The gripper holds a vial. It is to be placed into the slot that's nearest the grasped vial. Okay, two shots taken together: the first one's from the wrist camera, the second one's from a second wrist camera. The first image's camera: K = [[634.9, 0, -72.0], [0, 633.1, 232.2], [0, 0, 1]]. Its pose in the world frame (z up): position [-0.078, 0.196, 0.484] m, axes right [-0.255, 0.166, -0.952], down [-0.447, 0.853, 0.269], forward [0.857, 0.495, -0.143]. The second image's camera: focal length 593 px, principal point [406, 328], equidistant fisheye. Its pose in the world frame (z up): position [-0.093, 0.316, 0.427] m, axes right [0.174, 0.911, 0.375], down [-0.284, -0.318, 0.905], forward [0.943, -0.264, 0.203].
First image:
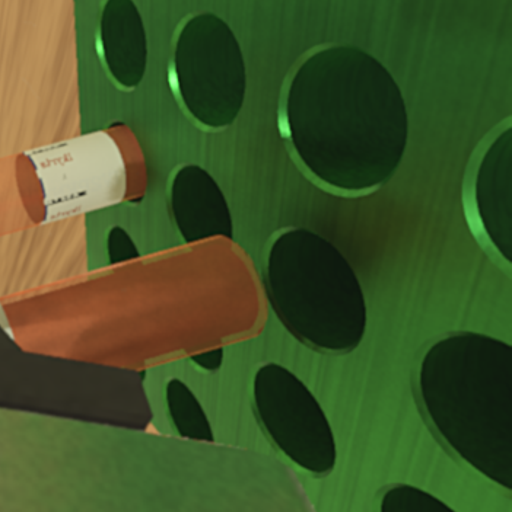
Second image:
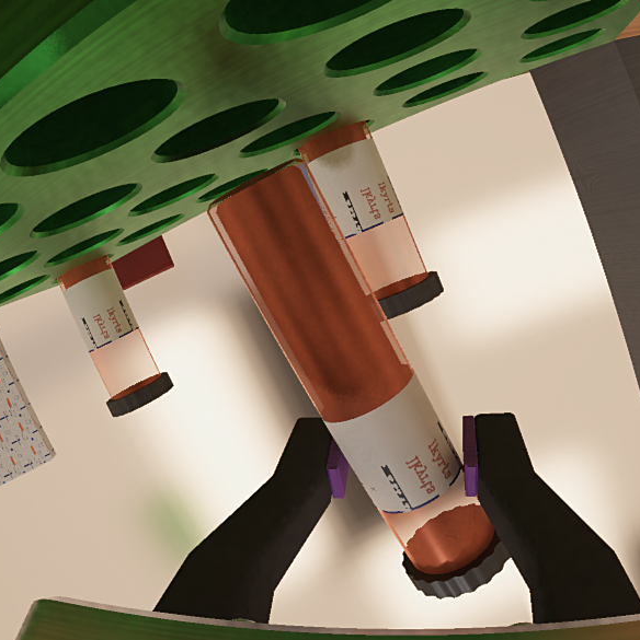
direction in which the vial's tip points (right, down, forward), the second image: [-0.44, -0.86, -0.28]
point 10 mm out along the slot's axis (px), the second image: [240, 185]
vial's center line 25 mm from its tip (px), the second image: [317, 303]
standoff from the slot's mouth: 9.5 mm
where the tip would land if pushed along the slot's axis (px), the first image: [282, 270]
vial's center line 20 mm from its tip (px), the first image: [136, 313]
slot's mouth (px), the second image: [218, 131]
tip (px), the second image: [253, 181]
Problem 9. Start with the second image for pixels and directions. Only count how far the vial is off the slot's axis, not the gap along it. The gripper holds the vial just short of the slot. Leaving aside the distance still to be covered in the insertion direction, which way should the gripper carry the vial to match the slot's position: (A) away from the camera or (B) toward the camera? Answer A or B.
B
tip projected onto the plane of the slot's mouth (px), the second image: [233, 133]
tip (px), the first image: [238, 284]
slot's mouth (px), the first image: [308, 291]
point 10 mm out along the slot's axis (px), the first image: [259, 306]
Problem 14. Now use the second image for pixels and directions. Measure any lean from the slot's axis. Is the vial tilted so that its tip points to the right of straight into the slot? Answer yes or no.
no
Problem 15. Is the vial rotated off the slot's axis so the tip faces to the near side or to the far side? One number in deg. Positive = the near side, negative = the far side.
4
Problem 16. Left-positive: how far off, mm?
-2.2 mm
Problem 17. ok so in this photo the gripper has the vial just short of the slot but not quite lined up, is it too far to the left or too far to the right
too far to the right
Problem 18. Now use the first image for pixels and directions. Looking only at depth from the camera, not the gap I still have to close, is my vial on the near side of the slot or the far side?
It's on the far side.
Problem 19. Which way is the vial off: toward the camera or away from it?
Away from the camera, 4.4 mm.
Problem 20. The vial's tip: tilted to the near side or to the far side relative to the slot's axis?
near side
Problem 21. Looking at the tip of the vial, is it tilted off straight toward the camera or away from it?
Toward
